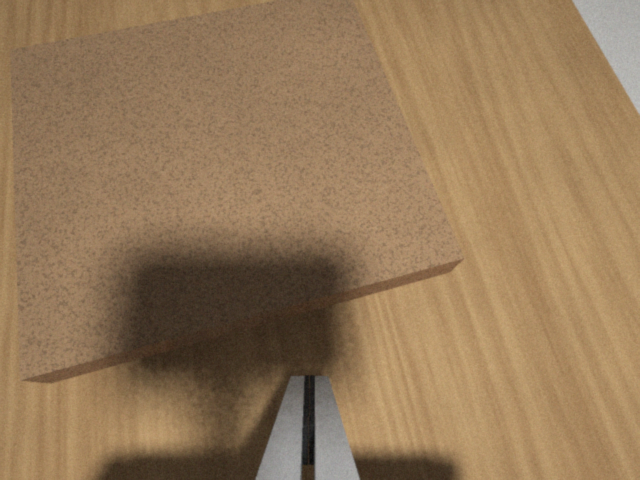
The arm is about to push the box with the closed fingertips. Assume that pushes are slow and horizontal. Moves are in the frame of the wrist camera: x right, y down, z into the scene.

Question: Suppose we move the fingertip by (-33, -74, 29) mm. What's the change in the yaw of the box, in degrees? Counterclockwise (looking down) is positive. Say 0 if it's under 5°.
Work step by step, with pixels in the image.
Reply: The push goes from (309, 391) to (242, 215).
In the image, it goes mostly up.
The center of mass is at (220, 156). Projected to the push's height, it's at (219, 152).
The push's line passes through the center of mass.
Pushing up, through the center of mass, slides it with almost no turn.
Answer: 0

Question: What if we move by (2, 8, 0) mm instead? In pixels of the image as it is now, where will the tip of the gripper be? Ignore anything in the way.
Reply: (314, 411)

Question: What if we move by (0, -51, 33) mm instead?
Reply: (311, 263)

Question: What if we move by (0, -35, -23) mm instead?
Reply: (307, 315)

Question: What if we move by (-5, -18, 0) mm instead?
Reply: (298, 348)
